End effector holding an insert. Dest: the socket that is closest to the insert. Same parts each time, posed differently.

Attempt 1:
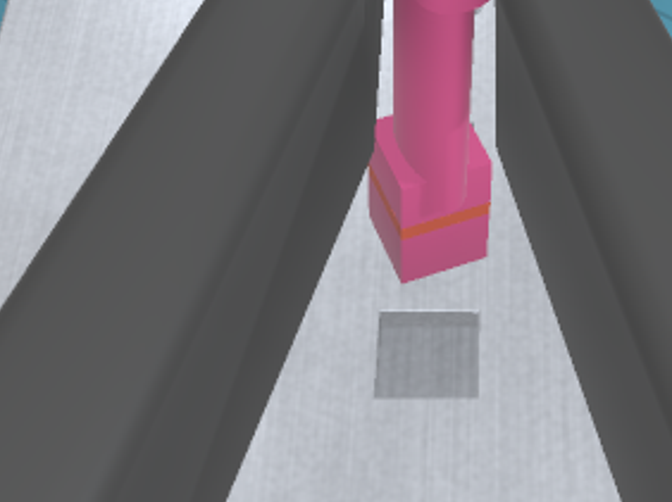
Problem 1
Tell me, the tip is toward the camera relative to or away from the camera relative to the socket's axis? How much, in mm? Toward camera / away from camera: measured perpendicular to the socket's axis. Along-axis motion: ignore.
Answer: Away, 4 mm
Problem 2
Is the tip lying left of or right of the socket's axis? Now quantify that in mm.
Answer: 0 mm
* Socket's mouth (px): (427, 353)
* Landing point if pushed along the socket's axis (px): (428, 313)
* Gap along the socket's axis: 11 mm

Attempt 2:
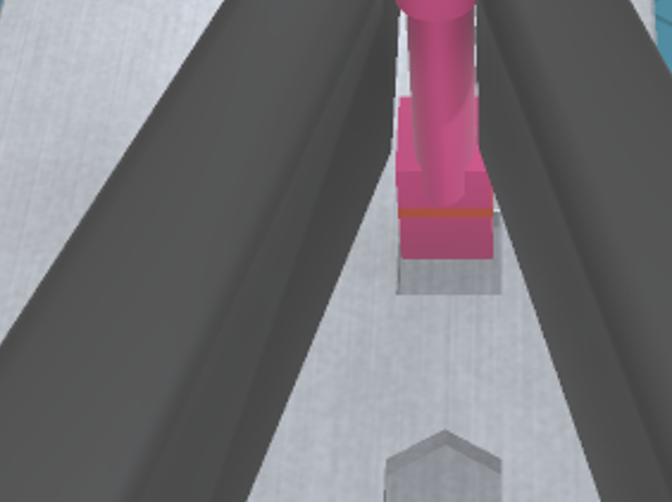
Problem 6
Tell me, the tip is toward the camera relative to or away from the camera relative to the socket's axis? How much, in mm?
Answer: 0 mm
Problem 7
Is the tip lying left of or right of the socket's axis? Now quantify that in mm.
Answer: 0 mm
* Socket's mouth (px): (449, 251)
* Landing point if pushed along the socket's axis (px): (449, 251)
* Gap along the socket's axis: 4 mm

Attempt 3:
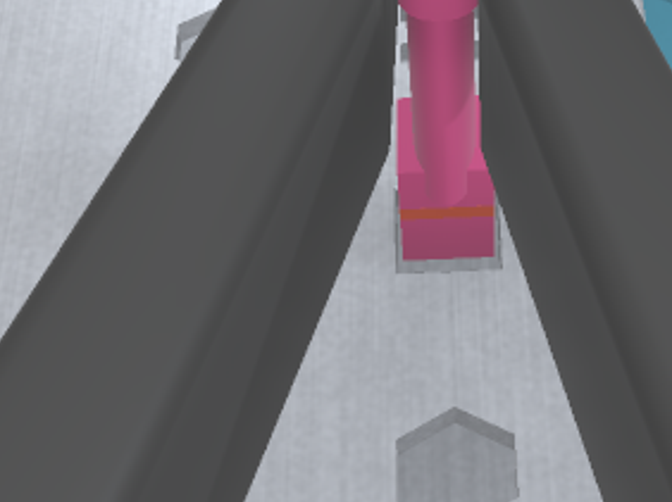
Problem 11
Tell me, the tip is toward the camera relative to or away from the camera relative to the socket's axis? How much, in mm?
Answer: 0 mm
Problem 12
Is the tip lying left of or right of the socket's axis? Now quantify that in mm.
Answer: 0 mm
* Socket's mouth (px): (447, 227)
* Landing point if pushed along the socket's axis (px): (447, 225)
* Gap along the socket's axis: 0 mm

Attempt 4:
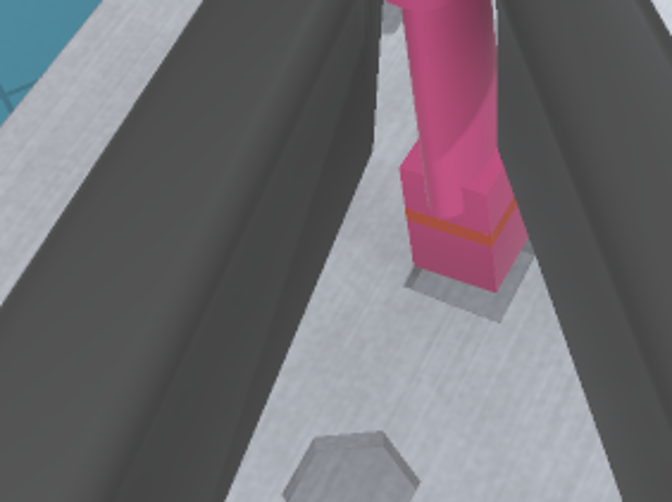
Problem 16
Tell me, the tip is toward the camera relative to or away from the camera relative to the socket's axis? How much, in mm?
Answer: 0 mm
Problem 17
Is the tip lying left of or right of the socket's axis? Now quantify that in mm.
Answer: 0 mm
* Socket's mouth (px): (472, 262)
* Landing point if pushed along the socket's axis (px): (475, 258)
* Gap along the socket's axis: 2 mm

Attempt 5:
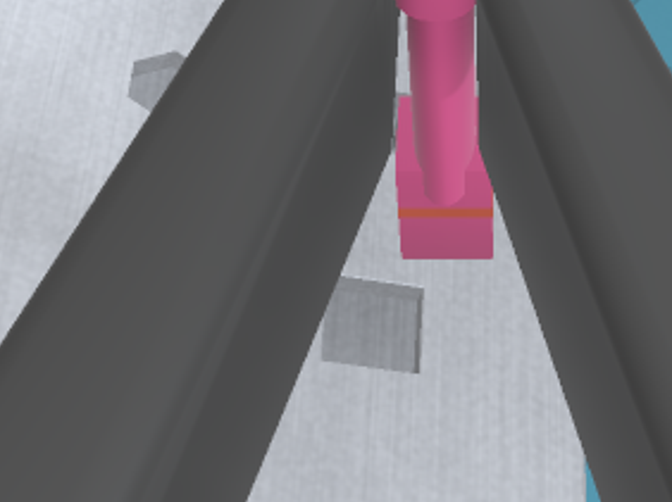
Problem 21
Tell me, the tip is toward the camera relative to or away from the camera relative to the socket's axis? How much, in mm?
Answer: Away, 4 mm
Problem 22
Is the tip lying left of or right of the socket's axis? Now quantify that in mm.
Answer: Right, 3 mm
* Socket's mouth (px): (373, 322)
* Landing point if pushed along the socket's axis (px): (415, 300)
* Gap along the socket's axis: 13 mm
